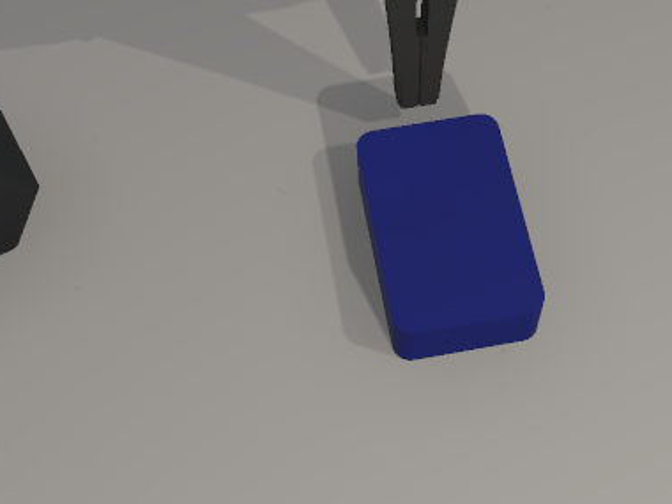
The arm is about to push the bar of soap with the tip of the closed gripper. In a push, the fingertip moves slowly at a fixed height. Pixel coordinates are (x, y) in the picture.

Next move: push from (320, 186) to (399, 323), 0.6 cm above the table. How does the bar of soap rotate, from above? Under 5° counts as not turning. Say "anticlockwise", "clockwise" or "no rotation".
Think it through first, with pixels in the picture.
In the picture, it goes mostly down.
The center of mass is at (446, 234). Projected to the push's height, it's at (445, 242).
The push's line passes left of the center of mass.
Pushing down, left of the center of mass, turns it counterclockwise.
Answer: anticlockwise
